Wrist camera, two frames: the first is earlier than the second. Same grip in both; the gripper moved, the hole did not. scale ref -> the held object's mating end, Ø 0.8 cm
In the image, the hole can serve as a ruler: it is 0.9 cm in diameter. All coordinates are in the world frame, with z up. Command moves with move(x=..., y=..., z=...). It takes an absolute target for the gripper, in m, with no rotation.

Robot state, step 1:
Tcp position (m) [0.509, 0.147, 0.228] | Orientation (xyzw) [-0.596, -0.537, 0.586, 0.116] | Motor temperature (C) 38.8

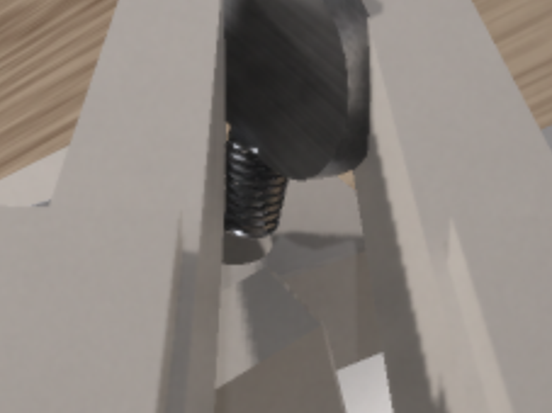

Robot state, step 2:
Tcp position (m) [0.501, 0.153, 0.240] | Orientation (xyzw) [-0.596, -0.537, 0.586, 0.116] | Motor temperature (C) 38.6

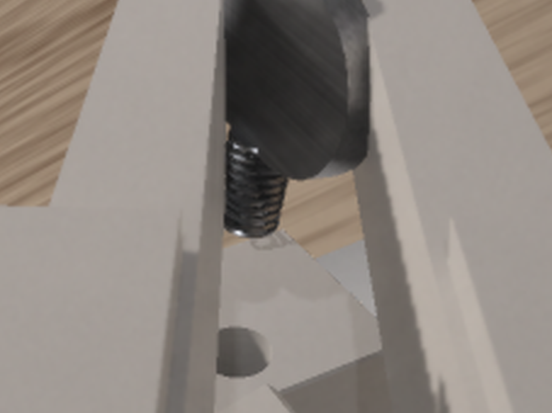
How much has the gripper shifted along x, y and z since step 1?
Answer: [-0.008, 0.006, 0.012]
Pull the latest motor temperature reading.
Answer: 38.6 C
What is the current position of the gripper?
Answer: [0.501, 0.153, 0.240]
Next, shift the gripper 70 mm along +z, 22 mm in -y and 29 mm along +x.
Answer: move(x=0.530, y=0.131, z=0.310)
